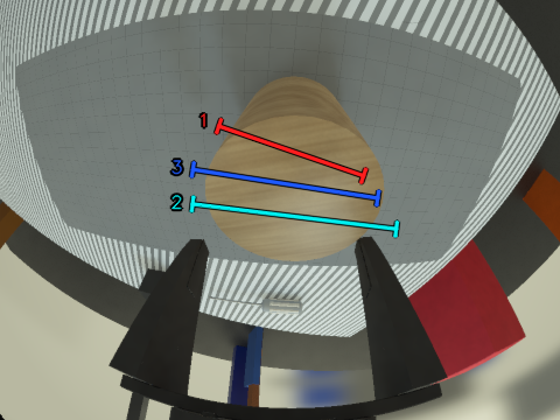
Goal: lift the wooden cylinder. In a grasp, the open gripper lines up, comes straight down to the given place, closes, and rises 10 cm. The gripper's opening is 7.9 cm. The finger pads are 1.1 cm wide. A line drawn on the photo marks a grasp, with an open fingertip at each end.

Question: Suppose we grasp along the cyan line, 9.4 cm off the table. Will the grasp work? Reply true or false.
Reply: false
